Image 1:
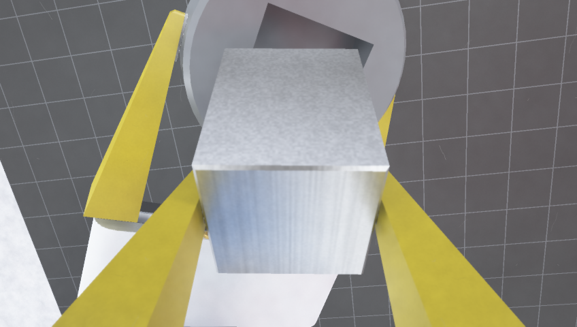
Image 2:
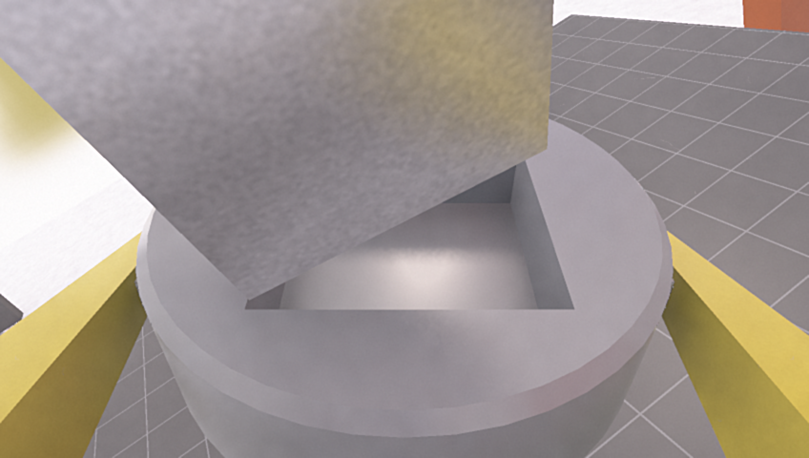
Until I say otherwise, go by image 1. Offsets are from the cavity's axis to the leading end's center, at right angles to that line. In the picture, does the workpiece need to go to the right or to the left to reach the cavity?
It needs to go to the right.
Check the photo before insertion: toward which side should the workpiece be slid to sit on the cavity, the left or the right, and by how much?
The right, 11 mm
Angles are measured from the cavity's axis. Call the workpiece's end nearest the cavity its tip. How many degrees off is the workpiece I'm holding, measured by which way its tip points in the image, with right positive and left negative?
17°
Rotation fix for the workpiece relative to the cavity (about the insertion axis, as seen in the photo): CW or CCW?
CW
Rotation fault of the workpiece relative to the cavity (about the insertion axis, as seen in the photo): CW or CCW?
CCW
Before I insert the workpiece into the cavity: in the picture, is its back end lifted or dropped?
Dropped
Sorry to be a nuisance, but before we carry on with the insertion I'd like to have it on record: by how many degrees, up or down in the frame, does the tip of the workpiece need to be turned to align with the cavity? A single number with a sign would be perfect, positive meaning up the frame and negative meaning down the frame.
-13°
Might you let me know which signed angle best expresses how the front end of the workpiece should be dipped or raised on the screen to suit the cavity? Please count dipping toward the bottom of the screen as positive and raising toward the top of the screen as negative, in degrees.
+13°
